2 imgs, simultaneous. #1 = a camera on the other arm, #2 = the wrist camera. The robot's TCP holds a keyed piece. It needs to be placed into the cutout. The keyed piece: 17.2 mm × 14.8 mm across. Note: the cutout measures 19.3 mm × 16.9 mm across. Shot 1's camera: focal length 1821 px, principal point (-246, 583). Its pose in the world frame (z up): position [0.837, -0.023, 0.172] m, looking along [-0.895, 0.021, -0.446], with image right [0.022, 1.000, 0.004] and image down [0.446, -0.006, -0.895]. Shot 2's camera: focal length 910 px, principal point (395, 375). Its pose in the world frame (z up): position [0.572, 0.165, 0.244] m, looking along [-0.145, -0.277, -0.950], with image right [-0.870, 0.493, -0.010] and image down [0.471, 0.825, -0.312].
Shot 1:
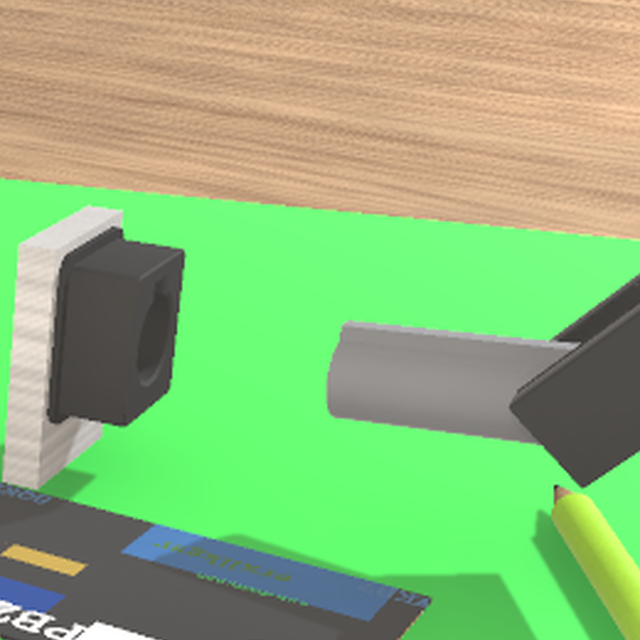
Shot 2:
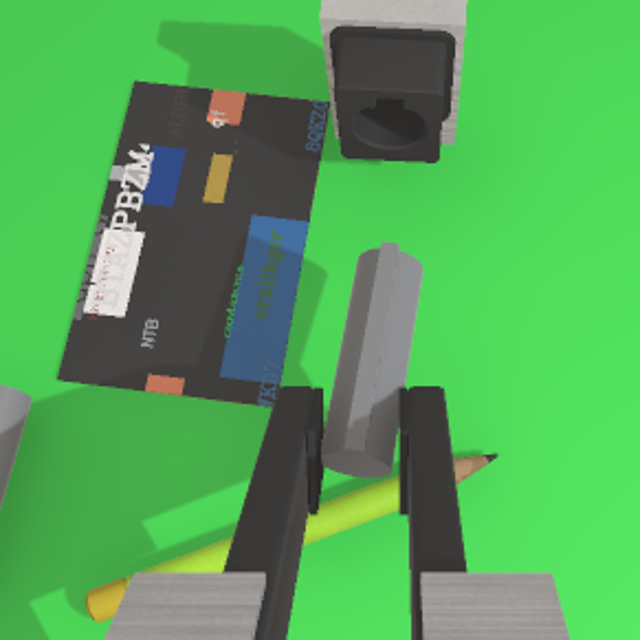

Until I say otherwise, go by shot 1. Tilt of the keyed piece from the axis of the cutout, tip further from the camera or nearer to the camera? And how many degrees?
Further, 6°

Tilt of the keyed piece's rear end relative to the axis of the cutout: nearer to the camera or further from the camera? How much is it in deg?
Nearer, 6°

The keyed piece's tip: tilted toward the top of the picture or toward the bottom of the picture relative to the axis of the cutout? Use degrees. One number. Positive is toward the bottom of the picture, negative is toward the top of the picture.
4

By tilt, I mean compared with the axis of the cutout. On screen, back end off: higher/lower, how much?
Higher, 4°

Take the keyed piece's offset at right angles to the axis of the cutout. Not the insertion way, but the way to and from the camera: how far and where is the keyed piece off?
2.9 mm too far from the camera

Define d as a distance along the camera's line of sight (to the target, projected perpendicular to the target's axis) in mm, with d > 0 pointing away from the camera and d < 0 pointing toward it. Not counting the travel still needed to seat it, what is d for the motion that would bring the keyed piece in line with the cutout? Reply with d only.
-2.9
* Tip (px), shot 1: (341, 376)
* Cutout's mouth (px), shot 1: (155, 338)
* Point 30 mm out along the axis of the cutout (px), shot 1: (316, 367)
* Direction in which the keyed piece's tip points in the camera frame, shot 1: [-0.80, -0.18, 0.58]
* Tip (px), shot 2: (390, 266)
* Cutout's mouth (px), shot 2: (389, 128)
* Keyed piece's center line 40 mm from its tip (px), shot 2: (360, 435)
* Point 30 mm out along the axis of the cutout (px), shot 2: (380, 246)
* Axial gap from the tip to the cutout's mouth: 34.0 mm
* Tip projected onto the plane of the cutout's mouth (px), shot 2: (400, 132)
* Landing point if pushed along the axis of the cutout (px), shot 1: (159, 342)
